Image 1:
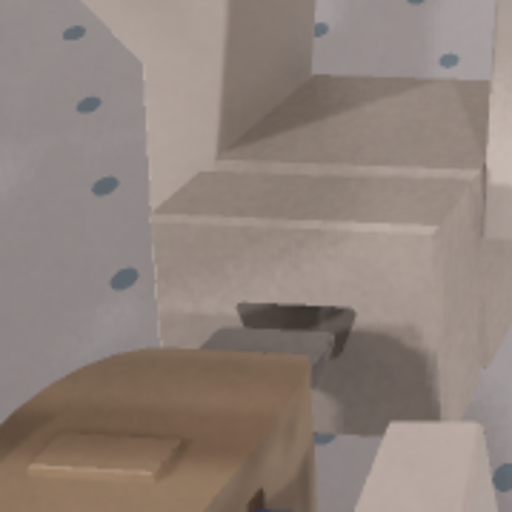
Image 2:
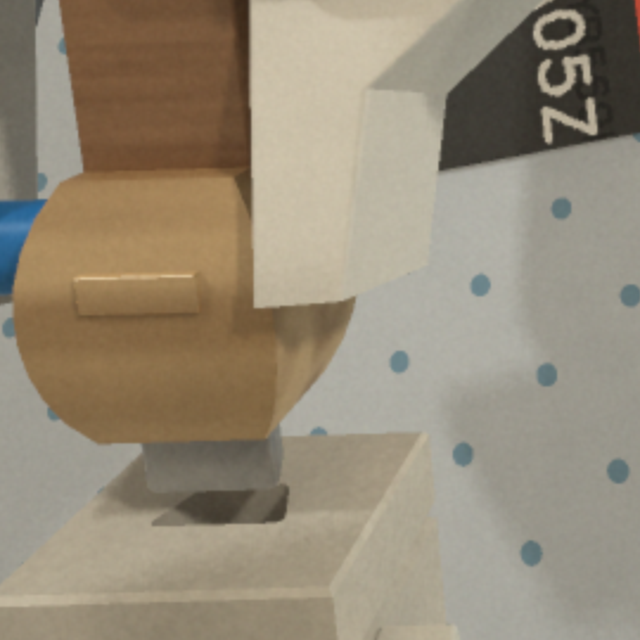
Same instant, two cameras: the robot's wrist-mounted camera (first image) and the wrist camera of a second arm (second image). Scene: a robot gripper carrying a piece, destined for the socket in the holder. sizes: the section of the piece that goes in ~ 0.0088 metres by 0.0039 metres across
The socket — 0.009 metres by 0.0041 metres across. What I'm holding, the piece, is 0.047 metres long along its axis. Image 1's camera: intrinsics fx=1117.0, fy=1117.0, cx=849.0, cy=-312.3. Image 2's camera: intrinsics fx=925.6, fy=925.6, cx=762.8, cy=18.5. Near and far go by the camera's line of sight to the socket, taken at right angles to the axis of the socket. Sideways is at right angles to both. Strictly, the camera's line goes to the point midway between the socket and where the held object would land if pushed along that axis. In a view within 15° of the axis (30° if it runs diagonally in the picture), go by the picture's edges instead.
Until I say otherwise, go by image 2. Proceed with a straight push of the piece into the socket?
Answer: Yes. It's lined up and straight, so guide it straight in.
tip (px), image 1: (278, 353)
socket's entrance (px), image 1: (297, 331)
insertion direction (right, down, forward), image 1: [0.07, -0.12, 0.99]
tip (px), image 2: (227, 473)
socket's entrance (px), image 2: (231, 504)
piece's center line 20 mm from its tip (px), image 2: (192, 195)
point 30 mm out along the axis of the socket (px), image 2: (178, 82)
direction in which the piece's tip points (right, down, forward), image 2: [0.03, 0.99, 0.15]
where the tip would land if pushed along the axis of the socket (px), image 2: (231, 504)
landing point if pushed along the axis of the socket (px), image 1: (297, 330)
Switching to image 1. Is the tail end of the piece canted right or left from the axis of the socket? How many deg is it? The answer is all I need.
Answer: 0 degrees
